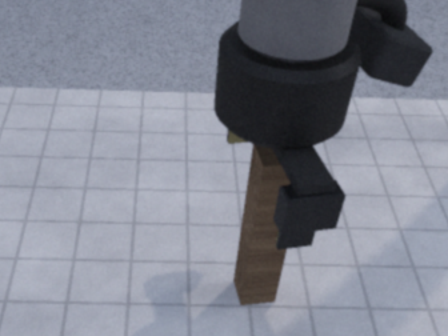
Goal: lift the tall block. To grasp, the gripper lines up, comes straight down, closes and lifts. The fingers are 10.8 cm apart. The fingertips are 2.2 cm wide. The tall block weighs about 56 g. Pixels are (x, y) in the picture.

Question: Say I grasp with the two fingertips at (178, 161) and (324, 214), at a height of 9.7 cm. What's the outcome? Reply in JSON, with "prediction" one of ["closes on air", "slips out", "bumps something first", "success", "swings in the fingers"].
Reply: {"prediction": "success"}
